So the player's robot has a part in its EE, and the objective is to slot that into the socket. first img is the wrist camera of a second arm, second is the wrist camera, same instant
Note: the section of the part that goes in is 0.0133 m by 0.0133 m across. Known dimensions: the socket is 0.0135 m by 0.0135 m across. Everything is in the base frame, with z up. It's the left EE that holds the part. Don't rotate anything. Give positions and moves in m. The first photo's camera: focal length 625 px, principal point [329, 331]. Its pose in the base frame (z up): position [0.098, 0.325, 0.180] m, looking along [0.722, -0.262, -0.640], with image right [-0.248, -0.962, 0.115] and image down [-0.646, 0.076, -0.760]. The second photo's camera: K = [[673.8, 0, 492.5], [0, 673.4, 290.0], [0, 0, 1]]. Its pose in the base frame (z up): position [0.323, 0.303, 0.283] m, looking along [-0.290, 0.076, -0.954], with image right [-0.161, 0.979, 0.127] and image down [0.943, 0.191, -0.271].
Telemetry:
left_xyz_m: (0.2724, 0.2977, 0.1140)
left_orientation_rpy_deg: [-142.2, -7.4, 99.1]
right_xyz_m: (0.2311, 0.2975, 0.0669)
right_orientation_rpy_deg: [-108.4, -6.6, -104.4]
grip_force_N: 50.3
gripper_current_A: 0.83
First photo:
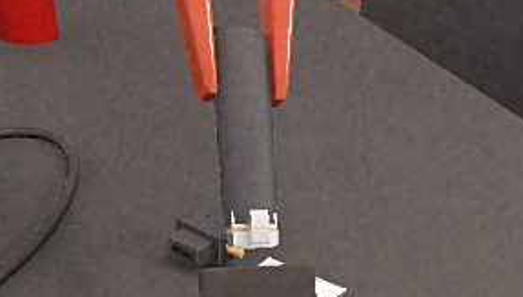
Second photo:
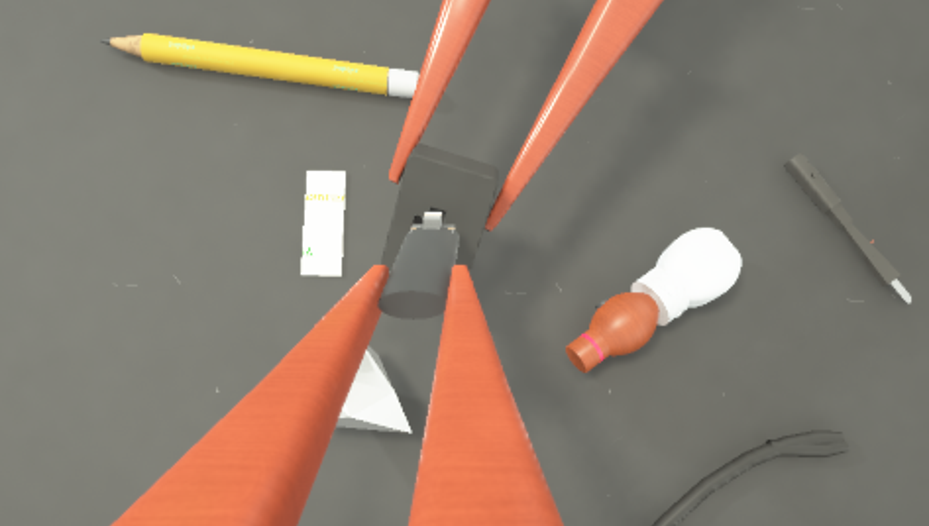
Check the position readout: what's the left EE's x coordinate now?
0.2724 m
